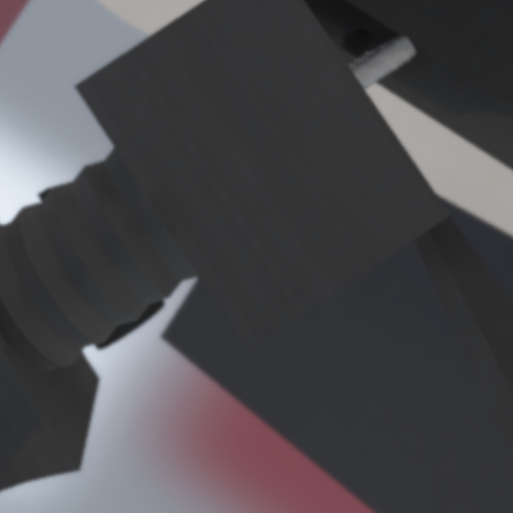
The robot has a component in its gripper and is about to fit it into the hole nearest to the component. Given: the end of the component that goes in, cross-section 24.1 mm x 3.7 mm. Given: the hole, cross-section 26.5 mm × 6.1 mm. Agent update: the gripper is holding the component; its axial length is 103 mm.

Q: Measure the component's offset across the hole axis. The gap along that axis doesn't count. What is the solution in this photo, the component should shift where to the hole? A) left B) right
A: A
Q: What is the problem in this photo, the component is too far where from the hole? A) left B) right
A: B
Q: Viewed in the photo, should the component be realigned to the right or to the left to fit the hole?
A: Left
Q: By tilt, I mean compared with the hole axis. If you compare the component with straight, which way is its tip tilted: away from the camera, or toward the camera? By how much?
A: Away from the camera, 4 degrees
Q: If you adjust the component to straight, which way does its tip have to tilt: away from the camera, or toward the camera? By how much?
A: Toward the camera, 4 degrees
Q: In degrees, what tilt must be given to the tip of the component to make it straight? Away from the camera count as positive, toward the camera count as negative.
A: -4°
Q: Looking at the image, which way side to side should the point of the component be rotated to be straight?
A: Left
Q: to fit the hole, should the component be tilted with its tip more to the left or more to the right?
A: left
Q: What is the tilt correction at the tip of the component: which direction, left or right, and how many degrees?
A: Left, 23°
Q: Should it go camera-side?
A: No.
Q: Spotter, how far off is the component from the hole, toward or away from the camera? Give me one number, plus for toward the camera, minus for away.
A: +13.5 mm
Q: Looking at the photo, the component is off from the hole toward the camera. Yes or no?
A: Yes
